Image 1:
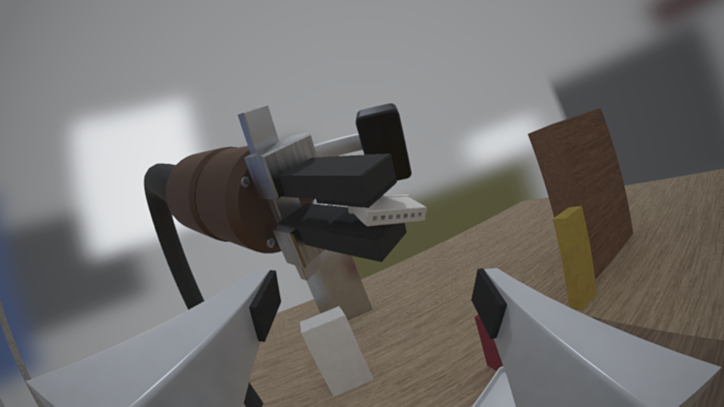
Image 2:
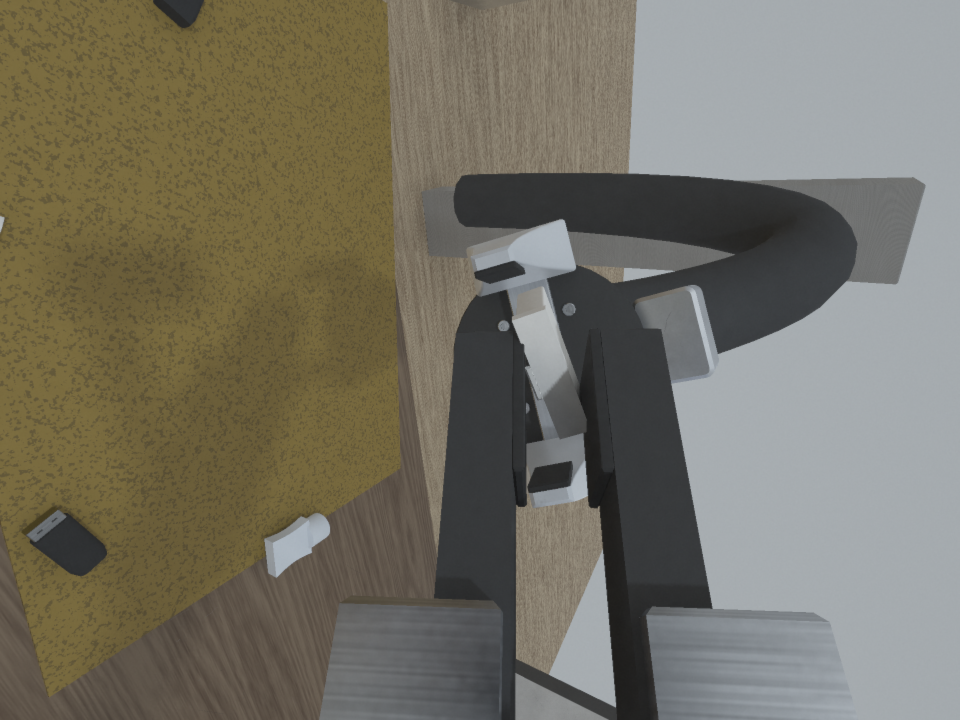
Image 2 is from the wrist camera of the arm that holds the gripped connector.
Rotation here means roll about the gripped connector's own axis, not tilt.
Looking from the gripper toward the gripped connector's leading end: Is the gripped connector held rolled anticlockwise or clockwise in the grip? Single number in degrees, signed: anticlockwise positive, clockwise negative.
19
